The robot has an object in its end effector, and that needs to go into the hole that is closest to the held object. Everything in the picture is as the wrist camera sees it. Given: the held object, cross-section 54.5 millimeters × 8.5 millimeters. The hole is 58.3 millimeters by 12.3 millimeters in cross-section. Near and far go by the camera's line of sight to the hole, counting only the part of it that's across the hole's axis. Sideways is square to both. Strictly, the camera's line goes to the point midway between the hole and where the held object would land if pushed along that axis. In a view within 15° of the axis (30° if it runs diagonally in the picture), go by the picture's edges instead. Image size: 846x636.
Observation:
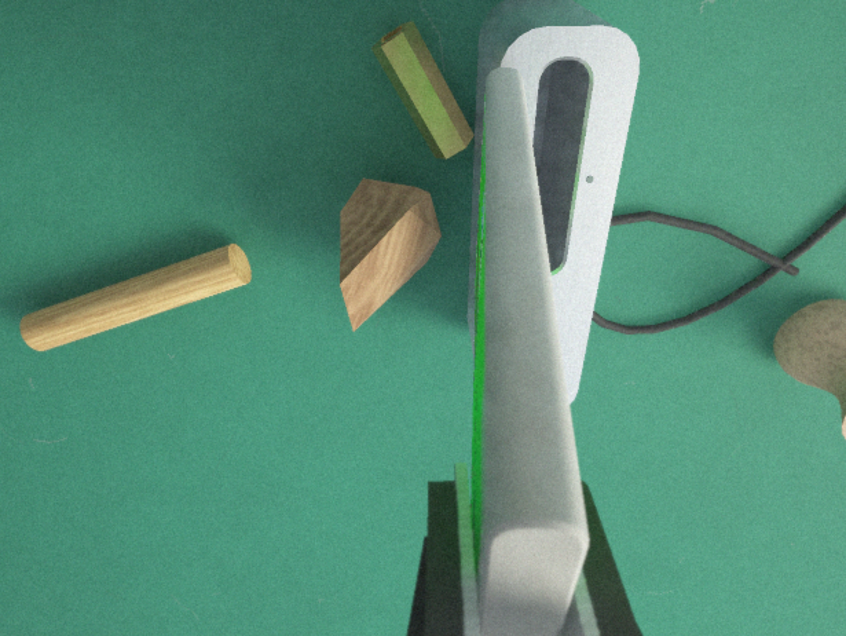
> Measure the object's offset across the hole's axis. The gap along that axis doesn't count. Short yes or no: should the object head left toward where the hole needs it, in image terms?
No

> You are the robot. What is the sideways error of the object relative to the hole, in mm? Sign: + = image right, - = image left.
-12.8 mm

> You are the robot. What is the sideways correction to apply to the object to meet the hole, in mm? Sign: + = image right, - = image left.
+12.8 mm

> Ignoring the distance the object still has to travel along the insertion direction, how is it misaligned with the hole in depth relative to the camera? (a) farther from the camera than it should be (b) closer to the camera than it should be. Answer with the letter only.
b

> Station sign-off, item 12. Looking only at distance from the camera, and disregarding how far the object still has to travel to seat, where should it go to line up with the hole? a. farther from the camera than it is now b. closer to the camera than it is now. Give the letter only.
a

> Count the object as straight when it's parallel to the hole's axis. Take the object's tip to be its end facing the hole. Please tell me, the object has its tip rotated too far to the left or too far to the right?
Too far to the right.

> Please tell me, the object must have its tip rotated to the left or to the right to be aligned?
To the left.
